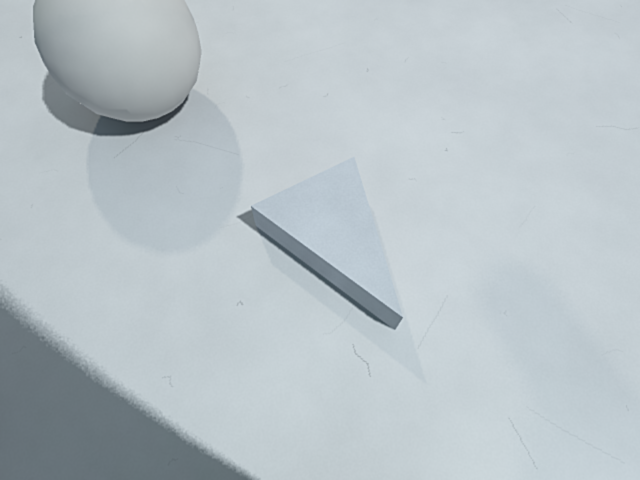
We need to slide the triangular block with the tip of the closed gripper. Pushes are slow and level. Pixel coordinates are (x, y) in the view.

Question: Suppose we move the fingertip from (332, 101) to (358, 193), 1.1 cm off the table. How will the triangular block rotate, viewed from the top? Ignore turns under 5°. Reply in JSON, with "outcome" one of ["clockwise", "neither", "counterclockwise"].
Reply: {"outcome": "clockwise"}
